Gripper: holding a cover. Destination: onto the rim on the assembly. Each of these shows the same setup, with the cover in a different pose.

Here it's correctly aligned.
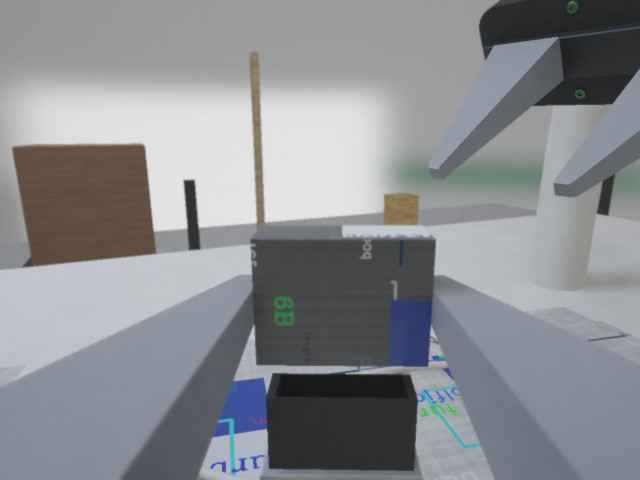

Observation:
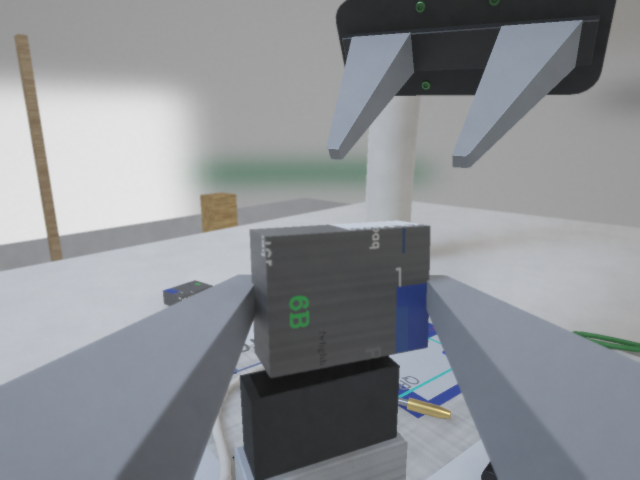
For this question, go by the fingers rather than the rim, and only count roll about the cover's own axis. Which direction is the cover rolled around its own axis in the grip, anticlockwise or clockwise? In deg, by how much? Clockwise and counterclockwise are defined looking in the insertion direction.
24 degrees anticlockwise

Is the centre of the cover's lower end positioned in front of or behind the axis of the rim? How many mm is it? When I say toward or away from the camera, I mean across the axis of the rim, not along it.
3.5 mm behind

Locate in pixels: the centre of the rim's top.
(321, 370)

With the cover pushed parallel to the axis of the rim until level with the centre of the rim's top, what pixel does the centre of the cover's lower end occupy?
(342, 362)
